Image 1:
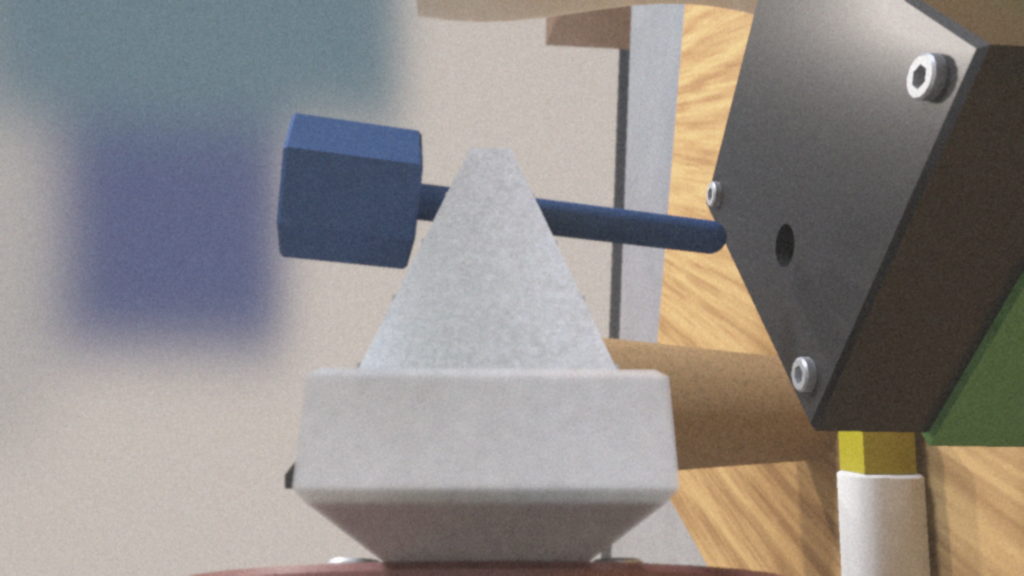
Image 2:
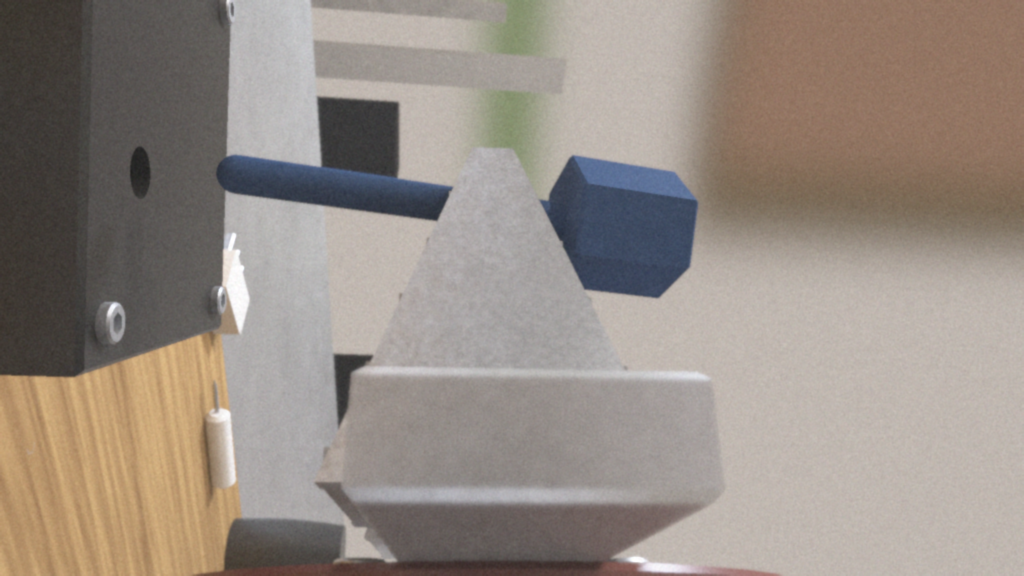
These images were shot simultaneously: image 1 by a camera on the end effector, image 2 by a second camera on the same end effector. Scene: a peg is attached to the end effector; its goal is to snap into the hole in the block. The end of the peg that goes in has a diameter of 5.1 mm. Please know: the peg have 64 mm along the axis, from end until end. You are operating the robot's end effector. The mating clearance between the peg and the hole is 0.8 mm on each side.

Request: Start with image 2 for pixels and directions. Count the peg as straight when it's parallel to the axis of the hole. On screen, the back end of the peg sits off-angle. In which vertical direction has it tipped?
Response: Down
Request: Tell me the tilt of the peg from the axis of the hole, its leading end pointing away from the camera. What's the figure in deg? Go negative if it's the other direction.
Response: -8
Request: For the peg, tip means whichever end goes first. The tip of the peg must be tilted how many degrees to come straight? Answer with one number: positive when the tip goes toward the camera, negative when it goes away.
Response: -8°
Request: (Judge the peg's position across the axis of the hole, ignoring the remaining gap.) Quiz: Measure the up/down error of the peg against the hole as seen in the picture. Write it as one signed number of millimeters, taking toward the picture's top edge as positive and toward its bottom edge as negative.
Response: +0.7 mm
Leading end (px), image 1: (724, 238)
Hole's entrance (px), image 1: (784, 245)
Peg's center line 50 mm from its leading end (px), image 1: (393, 198)
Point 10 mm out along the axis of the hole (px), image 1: (720, 243)
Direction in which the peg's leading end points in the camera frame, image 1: [0.97, 0.10, 0.22]
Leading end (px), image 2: (216, 171)
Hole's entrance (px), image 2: (140, 172)
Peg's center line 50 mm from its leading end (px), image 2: (580, 223)
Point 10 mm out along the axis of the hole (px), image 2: (221, 177)
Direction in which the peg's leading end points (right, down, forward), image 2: [-0.96, -0.11, -0.25]
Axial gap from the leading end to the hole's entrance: 9.3 mm
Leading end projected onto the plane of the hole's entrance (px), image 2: (141, 167)
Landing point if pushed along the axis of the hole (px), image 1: (783, 240)
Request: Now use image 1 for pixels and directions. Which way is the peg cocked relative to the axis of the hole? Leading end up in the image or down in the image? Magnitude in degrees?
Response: Down, 5°
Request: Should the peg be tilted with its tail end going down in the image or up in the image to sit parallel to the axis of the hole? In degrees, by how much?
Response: Down, 5°
